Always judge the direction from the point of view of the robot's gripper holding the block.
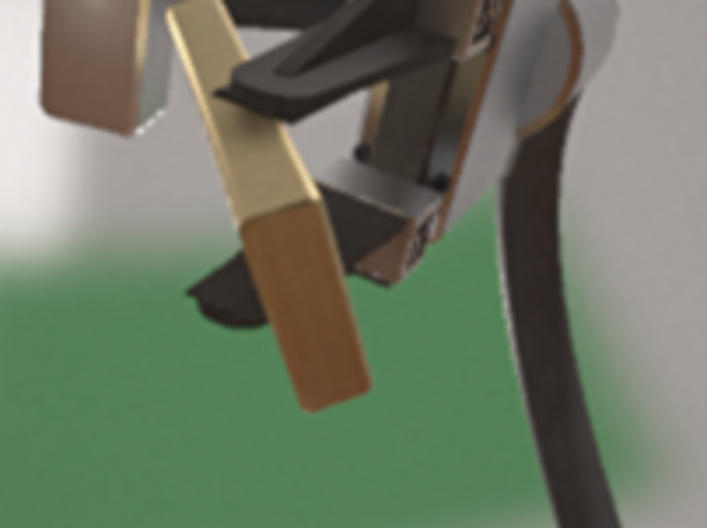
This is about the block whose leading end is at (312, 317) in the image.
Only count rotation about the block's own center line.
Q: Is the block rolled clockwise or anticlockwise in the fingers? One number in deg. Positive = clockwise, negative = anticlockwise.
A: 25
